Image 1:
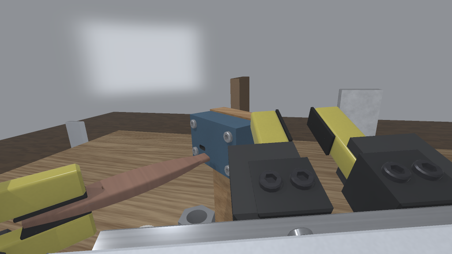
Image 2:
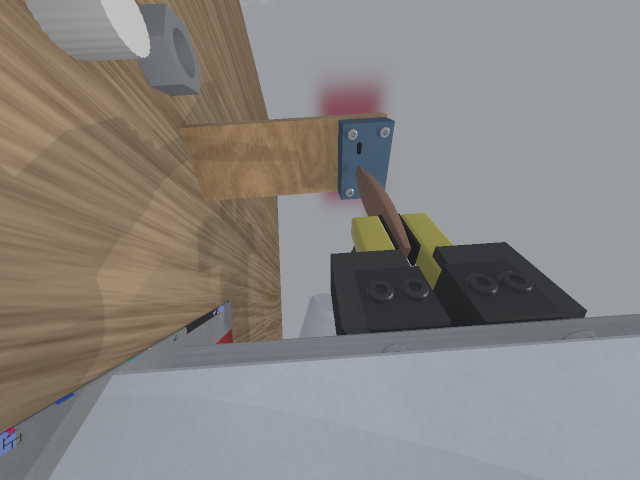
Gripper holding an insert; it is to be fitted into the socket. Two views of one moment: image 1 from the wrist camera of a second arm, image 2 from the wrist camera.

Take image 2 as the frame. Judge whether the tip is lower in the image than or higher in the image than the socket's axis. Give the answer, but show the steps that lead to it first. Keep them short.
Tip at [358, 171], socket at [359, 148]
Gap along the axis ≈ 4.5 mm
Pushed straight in, it lands at [356, 168]
Its miss has a component of 20.5 px toward the bottom of the picture
Scale that way ≈ 1.65 px/mm
Offset = 20.5 / 1.65 = 12.4 mm
Answer: Lower
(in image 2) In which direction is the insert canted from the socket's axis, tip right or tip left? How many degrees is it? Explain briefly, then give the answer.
Tip at [358, 171]
50 mm back along its center line: [381, 213]
If it were straight, that would be at [384, 211]
The difference has a component of 2.3 px left
At about 2.26 px/mm, that's 2.3 / 2.26 = 1.0 mm
Its back end leans asin(1.0 / 50) = 1° that way, so its tip points right
Answer: Right, 1°
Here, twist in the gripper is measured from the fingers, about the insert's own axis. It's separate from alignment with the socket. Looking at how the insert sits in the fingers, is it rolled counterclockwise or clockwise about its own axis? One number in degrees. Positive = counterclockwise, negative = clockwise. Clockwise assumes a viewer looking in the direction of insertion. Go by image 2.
-11
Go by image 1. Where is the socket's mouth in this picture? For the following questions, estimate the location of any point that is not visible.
[202, 147]
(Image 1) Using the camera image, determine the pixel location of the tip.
[206, 156]
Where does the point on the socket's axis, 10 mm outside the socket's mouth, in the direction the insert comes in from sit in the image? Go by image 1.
[188, 151]
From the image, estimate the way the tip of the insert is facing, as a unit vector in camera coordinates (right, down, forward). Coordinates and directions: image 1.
[0.78, -0.21, 0.59]
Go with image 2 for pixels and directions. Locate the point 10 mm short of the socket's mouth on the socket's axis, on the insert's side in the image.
[363, 153]
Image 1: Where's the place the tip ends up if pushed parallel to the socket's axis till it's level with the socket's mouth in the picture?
[213, 154]
